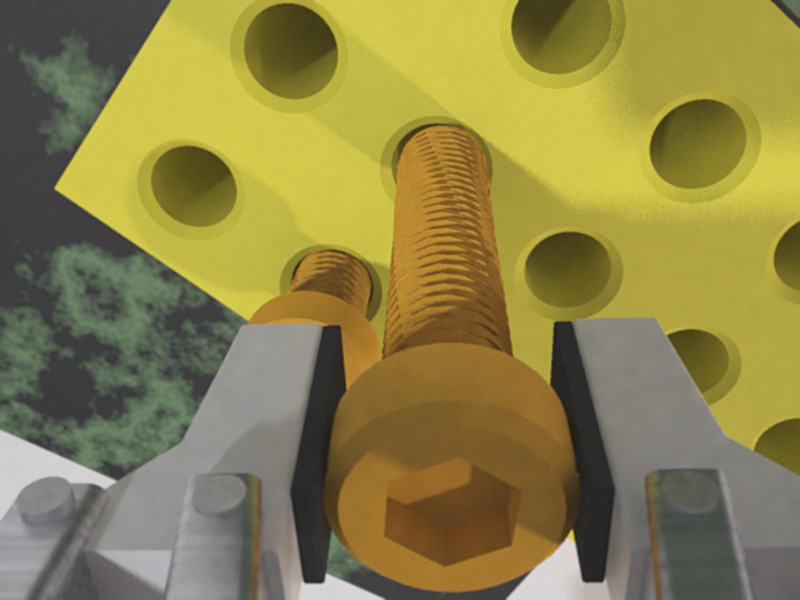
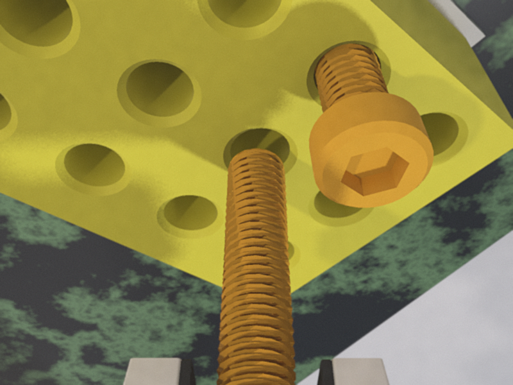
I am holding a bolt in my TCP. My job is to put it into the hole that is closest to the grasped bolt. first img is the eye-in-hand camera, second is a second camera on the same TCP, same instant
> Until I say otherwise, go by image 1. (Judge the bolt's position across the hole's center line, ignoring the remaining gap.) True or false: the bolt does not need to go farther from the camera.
False

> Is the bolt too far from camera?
No

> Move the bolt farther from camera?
Yes

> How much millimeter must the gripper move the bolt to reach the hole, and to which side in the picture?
1 mm to the left

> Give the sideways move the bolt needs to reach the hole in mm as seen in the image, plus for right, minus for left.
-1 mm

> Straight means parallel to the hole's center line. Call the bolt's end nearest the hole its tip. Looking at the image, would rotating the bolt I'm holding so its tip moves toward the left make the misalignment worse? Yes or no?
Yes

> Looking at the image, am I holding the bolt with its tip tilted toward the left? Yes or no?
Yes

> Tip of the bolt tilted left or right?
Left

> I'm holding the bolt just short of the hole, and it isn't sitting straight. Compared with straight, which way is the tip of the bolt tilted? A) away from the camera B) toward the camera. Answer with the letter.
B
